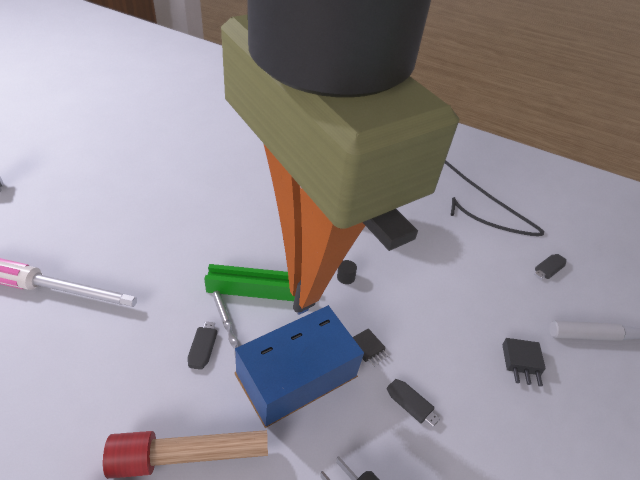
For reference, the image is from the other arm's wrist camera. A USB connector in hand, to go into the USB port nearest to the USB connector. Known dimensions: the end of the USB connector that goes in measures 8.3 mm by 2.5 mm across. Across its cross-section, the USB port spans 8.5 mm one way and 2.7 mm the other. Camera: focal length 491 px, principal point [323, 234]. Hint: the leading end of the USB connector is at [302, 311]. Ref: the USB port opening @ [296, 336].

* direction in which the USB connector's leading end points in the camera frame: [-0.15, 0.63, 0.76]
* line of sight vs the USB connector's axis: 31°
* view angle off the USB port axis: 32°
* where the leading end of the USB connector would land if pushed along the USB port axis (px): [299, 332]
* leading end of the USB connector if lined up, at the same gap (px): [299, 315]
